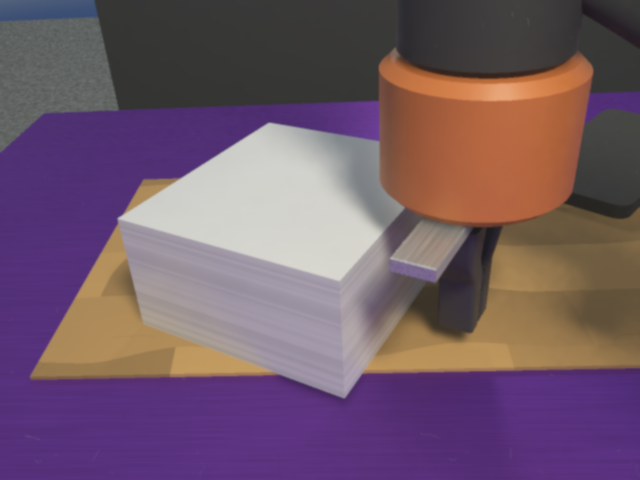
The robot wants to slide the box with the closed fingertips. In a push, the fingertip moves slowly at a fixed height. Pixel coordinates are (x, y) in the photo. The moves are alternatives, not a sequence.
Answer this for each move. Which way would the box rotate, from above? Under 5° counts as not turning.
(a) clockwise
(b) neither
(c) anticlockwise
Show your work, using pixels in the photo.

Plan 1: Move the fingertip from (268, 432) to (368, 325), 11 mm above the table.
Center of mass: (300, 237)
Looking along the push, its line passes 54 mm right of the center of mass.
Pushing on the right turns it counterclockwise.
Answer: c

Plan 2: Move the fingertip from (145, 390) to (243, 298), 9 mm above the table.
Center of mass: (300, 237)
Looking along the push, its line passes 16 mm left of the center of mass.
Pushing on the left turns it clockwise.
Answer: a

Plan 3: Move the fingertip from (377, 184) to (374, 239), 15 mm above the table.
Center of mass: (300, 237)
Looking along the push, its line passes 37 mm left of the center of mass.
Pushing on the left turns it clockwise.
Answer: a

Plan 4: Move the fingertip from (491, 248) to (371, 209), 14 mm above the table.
Center of mass: (300, 237)
Looking along the push, its line passes 69 mm right of the center of mass.
Pushing on the right turns it counterclockwise.
Answer: c
